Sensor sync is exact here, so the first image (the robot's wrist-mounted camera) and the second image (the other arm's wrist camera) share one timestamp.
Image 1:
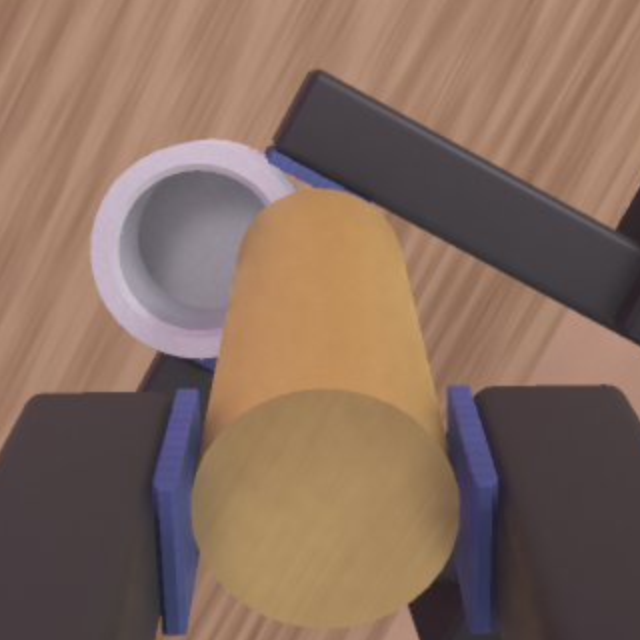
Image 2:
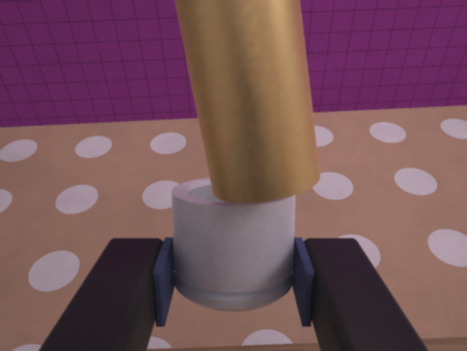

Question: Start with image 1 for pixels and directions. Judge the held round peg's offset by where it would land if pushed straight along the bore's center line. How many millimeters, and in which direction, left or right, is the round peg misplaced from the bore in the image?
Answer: 16.4 mm, right
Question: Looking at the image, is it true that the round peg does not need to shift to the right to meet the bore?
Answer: Yes
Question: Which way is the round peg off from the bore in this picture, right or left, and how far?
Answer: Right, 16.4 mm
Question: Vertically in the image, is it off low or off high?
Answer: Low
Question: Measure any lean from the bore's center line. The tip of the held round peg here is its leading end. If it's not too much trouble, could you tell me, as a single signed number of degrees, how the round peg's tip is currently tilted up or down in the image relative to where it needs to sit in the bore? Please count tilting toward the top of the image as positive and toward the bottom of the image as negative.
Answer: +11°
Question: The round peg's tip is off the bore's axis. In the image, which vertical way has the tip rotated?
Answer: Up
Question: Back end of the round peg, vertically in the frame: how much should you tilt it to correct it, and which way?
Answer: 11°, up
